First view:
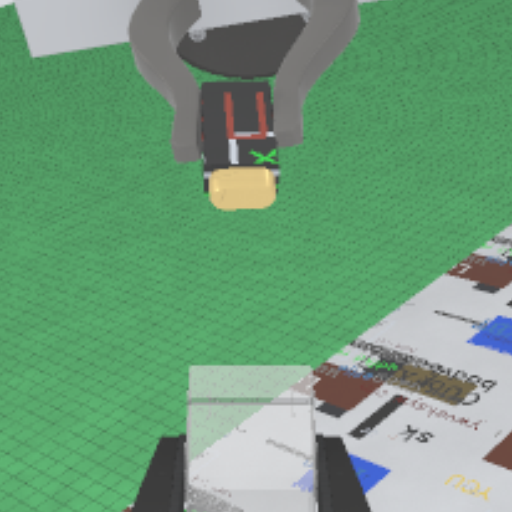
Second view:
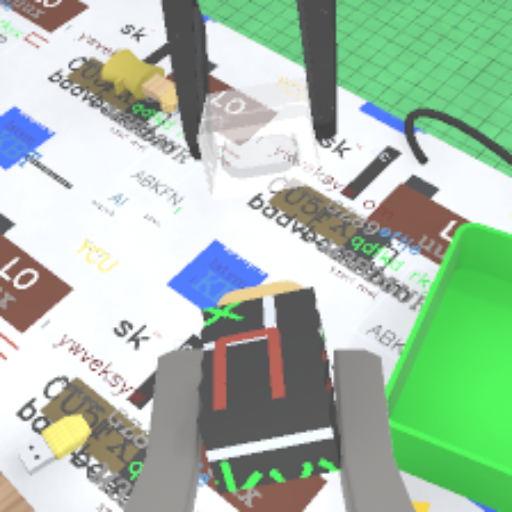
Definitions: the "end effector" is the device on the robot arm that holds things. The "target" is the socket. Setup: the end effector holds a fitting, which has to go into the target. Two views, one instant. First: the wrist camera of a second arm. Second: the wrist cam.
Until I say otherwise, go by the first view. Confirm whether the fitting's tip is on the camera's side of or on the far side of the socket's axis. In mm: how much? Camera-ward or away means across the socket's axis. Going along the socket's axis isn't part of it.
Far side, 1.5 mm
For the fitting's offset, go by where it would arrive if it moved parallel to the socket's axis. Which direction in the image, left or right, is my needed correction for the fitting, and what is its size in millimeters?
Right, 1.7 mm
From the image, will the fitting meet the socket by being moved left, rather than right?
No
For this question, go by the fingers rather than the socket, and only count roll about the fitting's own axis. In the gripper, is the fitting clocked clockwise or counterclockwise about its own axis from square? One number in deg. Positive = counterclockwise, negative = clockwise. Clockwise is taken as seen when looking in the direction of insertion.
12
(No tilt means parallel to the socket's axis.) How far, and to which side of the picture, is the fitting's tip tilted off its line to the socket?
4° to the right
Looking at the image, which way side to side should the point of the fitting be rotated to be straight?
Left
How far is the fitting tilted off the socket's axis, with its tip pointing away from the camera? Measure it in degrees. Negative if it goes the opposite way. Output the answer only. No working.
0
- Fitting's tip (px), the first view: (243, 198)
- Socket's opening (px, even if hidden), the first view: (251, 389)
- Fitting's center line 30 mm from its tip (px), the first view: (235, 106)
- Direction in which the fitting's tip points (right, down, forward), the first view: [0.06, 0.69, -0.72]
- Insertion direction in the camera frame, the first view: [0.00, 0.69, -0.73]
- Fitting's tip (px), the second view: (262, 303)
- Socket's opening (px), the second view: (259, 159)
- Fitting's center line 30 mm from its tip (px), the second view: (271, 432)
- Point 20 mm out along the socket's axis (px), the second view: (255, 205)
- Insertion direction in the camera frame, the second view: [0.02, -0.45, 0.89]
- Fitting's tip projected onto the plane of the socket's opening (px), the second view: (269, 164)
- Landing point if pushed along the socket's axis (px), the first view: (241, 393)
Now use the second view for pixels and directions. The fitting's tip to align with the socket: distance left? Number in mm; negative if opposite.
2.0
